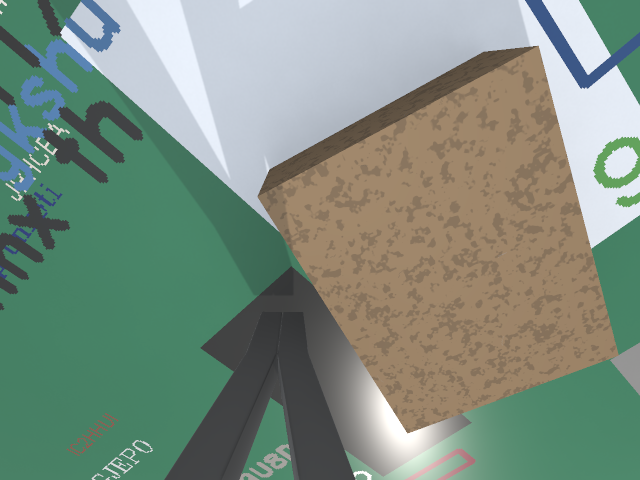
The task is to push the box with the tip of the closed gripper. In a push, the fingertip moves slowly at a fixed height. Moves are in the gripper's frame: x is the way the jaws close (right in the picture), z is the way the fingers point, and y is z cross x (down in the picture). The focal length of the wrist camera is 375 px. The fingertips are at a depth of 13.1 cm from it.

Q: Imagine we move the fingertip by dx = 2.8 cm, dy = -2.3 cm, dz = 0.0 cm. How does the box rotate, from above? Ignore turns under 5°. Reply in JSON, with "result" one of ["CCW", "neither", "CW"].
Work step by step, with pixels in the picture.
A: The push goes from (282, 324) to (366, 266).
In the picture, it goes mostly right.
The center of mass is at (441, 261). Projected to the push's height, it's at (437, 254).
The push's line passes above the center of mass.
Pushing right, above the center of mass, turns it clockwise.
Answer: {"result": "CW"}

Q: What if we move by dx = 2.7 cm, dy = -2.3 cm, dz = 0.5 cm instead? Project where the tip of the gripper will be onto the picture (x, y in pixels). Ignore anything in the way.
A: (363, 260)
